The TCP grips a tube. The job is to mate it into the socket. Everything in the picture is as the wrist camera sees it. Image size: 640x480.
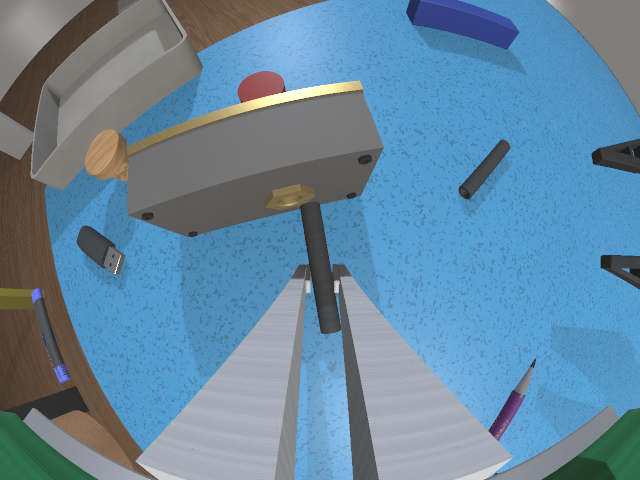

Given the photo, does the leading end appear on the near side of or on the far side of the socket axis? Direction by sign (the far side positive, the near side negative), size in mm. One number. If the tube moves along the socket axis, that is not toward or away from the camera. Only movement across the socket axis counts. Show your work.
Leading end at x=309, y=205, socket at x=290, y=201
Gap along the axis ≈ 0.4 mm
Pushed straight in, it lands at x=309, y=204
Its miss has a component of 7.2 px to the far side
Scale that way ≈ 0.74 px/mm
Offset = 7.2 / 0.74 = 9.7 mm
Answer: +9.7
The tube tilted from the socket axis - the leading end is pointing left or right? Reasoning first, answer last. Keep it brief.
Leading end at x=309, y=205
50 mm back along its center line: x=329, y=324
If it were straight, that would be at x=337, y=322
The difference has a component of 7.9 px left
At about 2.48 px/mm, that's 7.9 / 2.48 = 3.2 mm
Its back end leans asin(3.2 / 50) = 4° that way, so its leading end points right
Answer: Right
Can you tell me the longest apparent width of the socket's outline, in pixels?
25 px
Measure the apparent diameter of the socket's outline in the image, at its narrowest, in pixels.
8 px
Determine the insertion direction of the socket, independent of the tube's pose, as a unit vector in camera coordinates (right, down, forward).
[-0.23, -0.96, 0.15]
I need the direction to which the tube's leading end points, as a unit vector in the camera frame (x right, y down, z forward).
[-0.17, -0.97, 0.16]
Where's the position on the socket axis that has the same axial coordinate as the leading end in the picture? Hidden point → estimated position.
x=290, y=202
